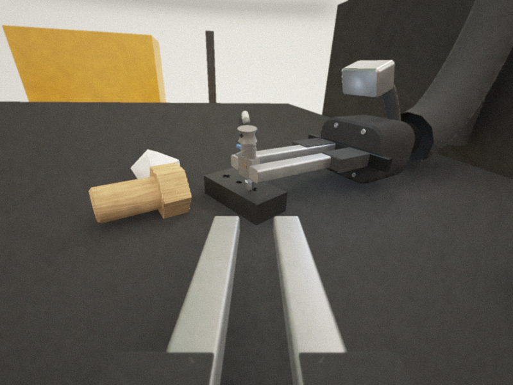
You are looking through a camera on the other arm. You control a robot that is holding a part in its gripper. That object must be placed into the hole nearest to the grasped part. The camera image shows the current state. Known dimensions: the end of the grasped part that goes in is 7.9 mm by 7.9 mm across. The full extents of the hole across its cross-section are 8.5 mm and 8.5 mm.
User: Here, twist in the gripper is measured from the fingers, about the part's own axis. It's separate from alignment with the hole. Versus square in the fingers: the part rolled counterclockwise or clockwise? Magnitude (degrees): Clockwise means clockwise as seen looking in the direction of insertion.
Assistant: Can't tell exactly from this view: somewhere between 5° clockwise and 47° counterclockwise. A closer look or another angle would help.
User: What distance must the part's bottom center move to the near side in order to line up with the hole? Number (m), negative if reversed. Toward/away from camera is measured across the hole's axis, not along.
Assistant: -0.003
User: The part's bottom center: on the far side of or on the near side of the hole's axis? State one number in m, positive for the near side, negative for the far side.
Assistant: +0.003
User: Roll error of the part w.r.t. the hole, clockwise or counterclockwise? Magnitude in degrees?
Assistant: Hard to tell from this view: somewhere between 19° clockwise and 32° counterclockwise. A closer look or another angle would help.
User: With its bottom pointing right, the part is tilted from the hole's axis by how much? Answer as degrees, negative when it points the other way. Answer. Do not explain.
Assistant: +3
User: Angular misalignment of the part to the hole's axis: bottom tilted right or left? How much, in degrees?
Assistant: 3° right
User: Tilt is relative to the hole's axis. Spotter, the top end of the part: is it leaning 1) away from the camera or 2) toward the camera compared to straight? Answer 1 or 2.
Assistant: 2
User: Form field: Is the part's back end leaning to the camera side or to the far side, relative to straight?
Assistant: The back end leans 8° to the camera side.
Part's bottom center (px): (250, 189)
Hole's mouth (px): (252, 189)
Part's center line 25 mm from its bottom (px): (248, 163)
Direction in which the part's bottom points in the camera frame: [0.02, 0.83, 0.56]
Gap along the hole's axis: 0.001 m
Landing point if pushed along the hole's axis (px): (250, 190)
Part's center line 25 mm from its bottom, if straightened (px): (250, 161)
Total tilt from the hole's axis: 8°
